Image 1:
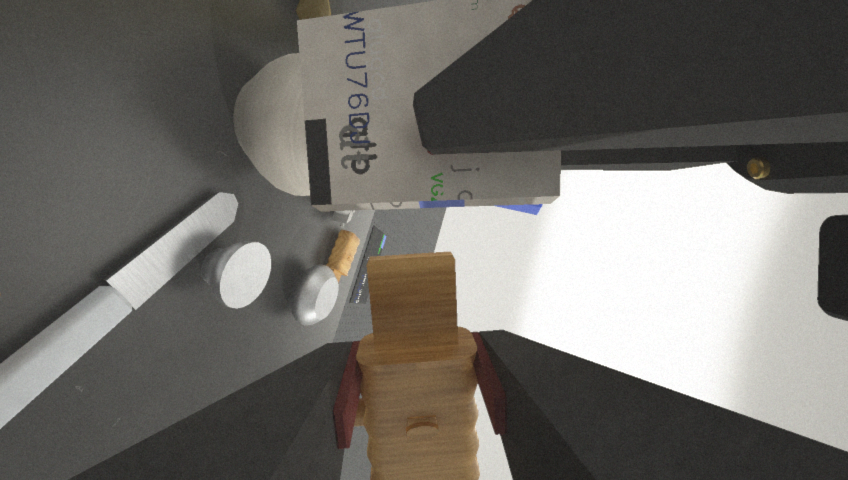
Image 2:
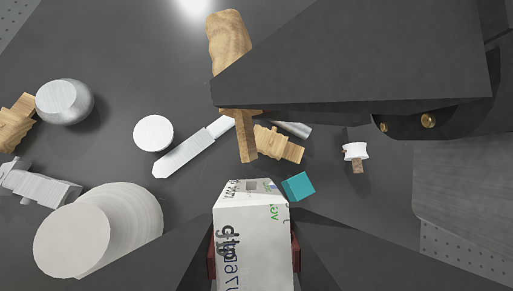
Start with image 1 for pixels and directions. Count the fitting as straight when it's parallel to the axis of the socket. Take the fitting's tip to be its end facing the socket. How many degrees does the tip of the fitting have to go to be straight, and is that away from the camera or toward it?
6°, away from the camera
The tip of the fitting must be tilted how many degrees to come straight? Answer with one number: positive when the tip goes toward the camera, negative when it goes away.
-6°
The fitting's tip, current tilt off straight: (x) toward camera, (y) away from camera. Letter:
x
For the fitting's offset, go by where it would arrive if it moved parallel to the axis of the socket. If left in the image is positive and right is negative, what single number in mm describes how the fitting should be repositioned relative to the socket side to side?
-2 mm
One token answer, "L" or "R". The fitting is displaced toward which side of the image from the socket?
L
